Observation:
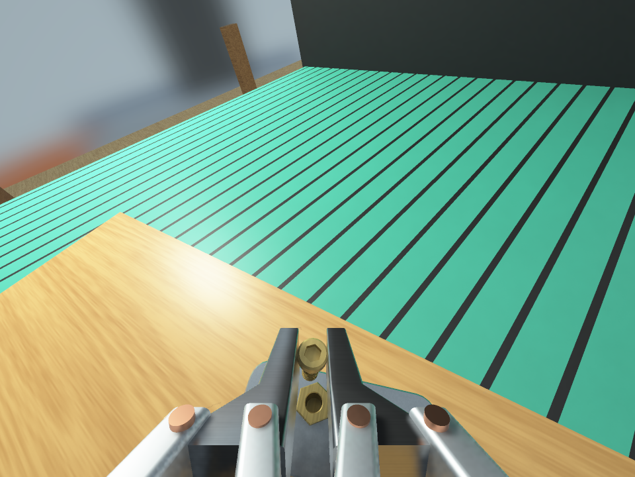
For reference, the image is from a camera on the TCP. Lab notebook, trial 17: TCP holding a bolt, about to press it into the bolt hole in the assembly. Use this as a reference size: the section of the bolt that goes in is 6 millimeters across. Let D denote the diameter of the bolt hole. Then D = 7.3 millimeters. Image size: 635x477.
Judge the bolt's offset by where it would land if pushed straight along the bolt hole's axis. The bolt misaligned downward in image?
No
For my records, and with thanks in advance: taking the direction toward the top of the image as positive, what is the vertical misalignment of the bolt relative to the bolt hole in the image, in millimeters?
+5 mm
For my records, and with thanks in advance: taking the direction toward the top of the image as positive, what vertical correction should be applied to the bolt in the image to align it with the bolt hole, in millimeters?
-5 mm
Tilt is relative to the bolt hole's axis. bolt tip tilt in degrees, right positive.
-4
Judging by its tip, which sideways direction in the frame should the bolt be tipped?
Right
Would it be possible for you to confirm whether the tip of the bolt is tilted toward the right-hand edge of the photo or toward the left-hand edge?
It is tilted toward the left-hand edge.
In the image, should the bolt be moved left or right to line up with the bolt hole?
Right
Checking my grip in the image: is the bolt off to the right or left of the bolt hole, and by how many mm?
Left, 1 mm
